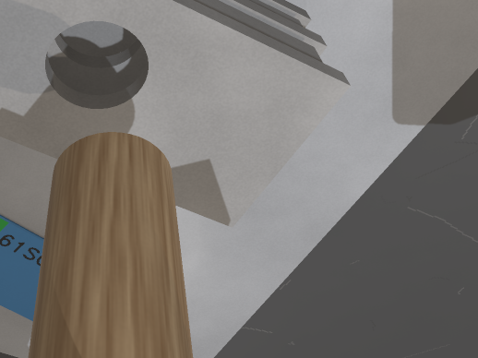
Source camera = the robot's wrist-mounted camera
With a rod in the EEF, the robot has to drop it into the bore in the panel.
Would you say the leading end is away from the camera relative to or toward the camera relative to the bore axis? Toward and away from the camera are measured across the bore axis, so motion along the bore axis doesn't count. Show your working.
Leading end at x=112, y=173, bore at x=96, y=66
Gap along the axis ≈ 38.2 mm
Pushed straight in, it lands at x=113, y=77
Its miss has a component of 10.7 px away from the camera
Scale that way ≈ 3.11 px/mm
Offset = 10.7 / 3.11 = 3.4 mm
Final answer: Away

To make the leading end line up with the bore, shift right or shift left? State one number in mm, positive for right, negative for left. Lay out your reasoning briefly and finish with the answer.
Leading end at x=112, y=173, bore at x=96, y=66
Gap along the axis ≈ 38.2 mm
Pushed straight in, it lands at x=113, y=77
Its miss has a component of 16.9 px right
Scale that way ≈ 3.68 px/mm
Offset = 16.9 / 3.68 = 4.6 mm
Final answer: -4.6

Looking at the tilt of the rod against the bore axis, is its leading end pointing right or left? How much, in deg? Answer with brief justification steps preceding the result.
Leading end at x=112, y=173
30 mm back along its center line: x=111, y=289
If it were straight, that would be at x=111, y=289
The difference has a component of 0.0 px left
At about 5.68 px/mm, that's 0.0 / 5.68 = 0.0 mm
Its tail end leans asin(0.0 / 30) = 0° that way
Final answer: 0°

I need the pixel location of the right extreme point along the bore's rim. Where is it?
x=148, y=68

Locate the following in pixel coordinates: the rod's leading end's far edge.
x=111, y=210

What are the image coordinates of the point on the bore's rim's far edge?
x=95, y=108

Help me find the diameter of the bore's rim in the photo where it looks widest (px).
103 px

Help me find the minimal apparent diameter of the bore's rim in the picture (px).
87 px

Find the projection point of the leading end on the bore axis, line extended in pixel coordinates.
x=91, y=160

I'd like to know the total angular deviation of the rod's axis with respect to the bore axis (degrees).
0°

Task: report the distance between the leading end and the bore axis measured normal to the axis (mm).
5.7 mm
